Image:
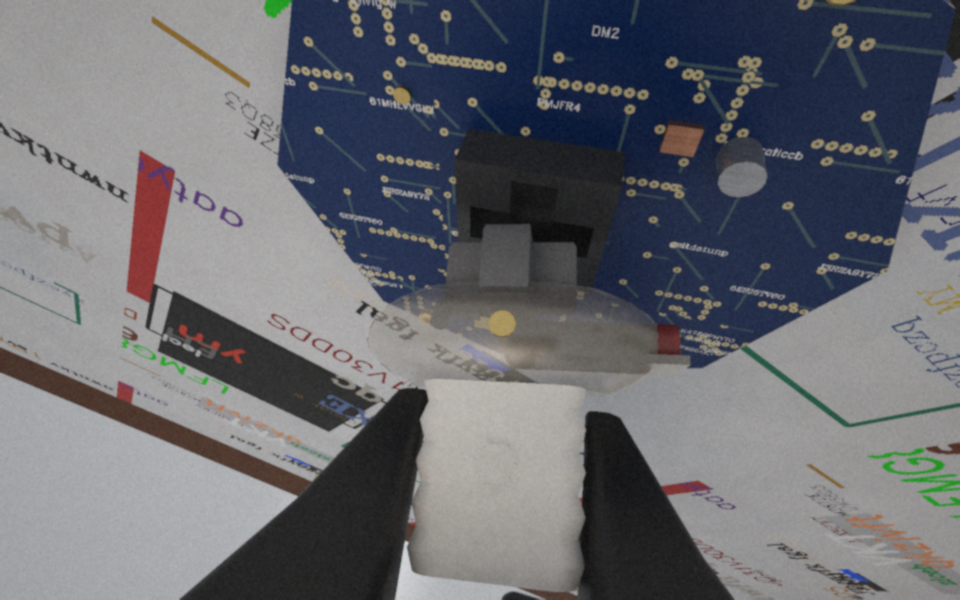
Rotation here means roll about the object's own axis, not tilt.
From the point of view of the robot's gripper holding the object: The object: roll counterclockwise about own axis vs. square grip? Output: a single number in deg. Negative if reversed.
7
